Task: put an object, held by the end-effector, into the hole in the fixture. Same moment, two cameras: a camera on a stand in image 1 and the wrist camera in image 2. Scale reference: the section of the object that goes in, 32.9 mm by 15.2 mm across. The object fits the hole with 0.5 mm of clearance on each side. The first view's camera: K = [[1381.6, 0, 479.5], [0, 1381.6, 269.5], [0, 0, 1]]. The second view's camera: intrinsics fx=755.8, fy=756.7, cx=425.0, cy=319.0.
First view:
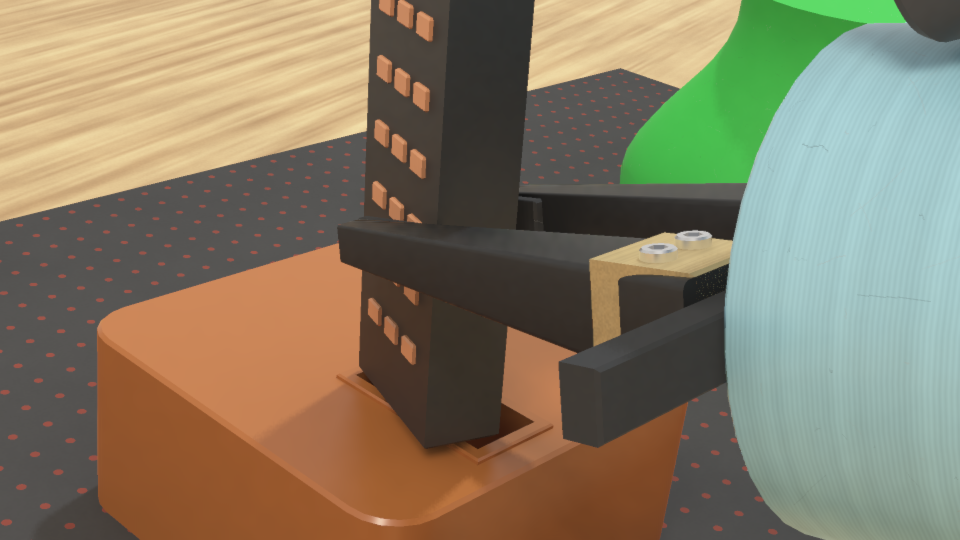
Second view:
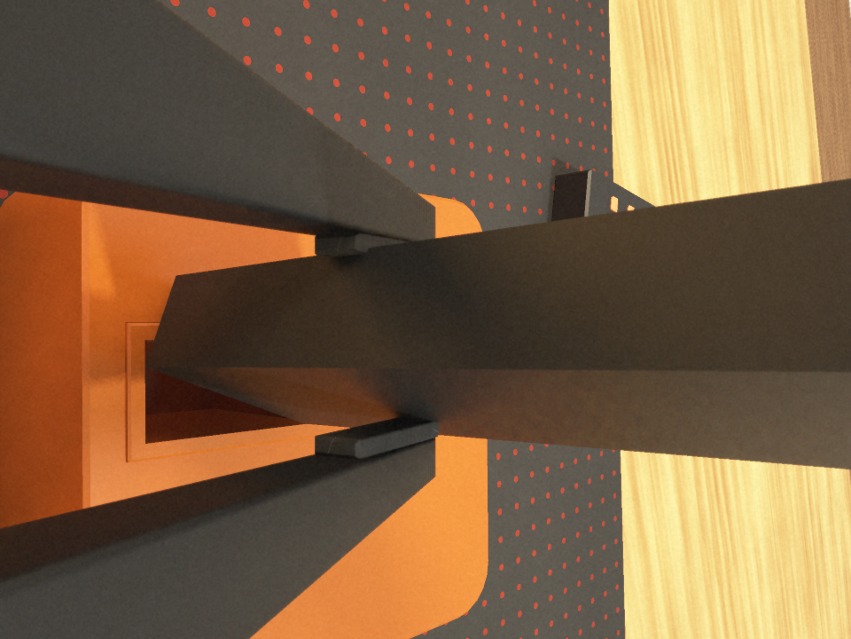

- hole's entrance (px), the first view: (443, 397)
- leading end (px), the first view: (425, 402)
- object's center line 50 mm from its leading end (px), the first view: (439, 160)
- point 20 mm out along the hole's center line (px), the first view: (454, 307)
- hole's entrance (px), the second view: (239, 385)
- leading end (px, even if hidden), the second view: (241, 354)
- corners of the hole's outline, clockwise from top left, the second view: (144, 339), (317, 336), (318, 422), (145, 443)
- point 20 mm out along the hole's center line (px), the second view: (310, 391)
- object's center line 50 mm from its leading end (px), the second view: (470, 352)
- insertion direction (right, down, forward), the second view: [-0.72, 0.01, 0.69]
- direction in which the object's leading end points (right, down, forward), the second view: [-0.75, 0.04, 0.66]
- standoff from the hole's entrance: 0.9 mm
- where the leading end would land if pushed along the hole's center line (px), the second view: (238, 354)
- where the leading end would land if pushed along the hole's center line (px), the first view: (425, 406)

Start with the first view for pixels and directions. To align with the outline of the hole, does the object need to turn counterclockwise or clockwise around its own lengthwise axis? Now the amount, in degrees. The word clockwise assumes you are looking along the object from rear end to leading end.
counterclockwise, 21.0 degrees

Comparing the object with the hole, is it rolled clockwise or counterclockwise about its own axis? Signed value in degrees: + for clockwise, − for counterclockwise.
21.0

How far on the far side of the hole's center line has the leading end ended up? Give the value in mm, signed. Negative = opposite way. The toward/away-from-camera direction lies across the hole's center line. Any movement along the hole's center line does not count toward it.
-4.0

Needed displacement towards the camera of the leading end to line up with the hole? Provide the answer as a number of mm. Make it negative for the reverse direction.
-4.0

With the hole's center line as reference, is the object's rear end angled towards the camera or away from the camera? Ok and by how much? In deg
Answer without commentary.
away, 0.5 degrees

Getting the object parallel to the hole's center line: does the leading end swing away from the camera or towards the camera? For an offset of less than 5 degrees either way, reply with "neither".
neither

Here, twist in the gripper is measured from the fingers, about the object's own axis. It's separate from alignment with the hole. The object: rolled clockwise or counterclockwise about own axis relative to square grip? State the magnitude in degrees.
clockwise, 21.1 degrees
